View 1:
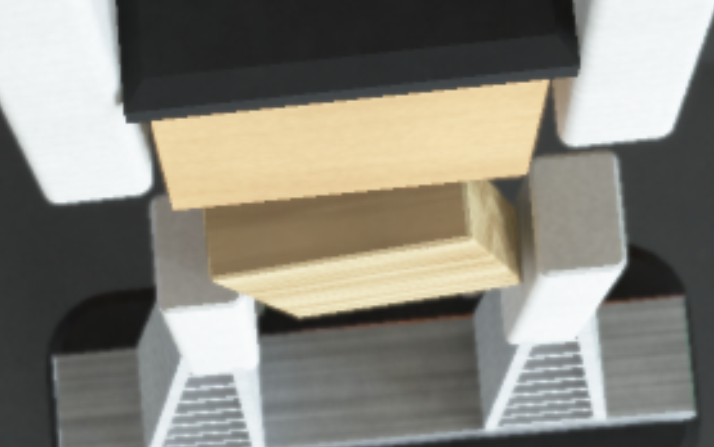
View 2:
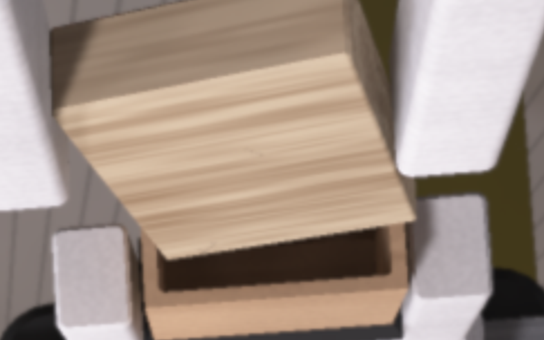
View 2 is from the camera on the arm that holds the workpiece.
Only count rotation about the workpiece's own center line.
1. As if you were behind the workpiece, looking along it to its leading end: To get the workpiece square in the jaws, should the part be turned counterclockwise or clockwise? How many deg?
1 deg counterclockwise
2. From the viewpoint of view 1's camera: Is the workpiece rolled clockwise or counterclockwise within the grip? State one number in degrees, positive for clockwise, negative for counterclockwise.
-1
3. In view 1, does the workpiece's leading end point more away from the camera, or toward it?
toward
